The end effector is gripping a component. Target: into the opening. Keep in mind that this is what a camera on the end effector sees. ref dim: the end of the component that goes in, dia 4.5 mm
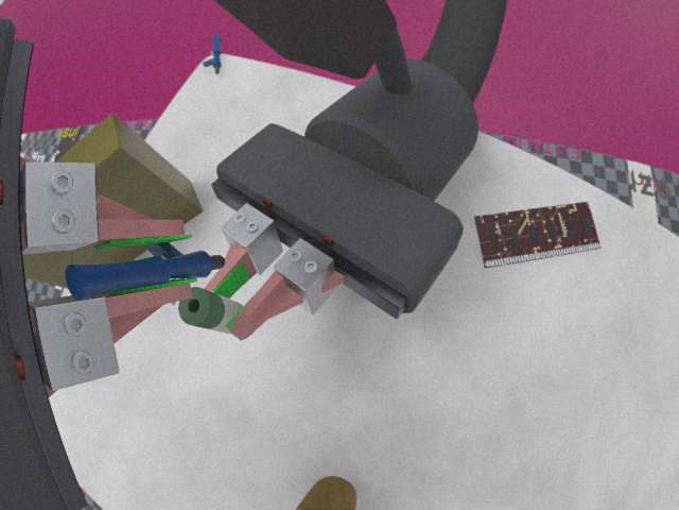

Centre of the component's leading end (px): [220, 261]
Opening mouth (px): [193, 305]
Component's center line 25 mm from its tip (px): [163, 269]
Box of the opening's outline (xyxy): [188, 298, 199, 312]
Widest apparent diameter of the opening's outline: 14 px
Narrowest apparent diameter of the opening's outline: 11 px
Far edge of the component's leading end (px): [216, 260]
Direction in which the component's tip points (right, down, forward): [0.35, -0.06, 0.94]
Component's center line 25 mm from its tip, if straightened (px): [172, 234]
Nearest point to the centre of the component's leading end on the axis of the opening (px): [172, 299]
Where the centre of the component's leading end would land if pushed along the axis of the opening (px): [238, 271]
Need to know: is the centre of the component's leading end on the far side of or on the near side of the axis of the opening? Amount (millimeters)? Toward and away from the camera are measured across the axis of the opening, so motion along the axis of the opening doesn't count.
Near side, 13 mm
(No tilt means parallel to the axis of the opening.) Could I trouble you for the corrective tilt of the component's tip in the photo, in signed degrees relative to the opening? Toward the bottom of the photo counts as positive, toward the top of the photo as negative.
+22°
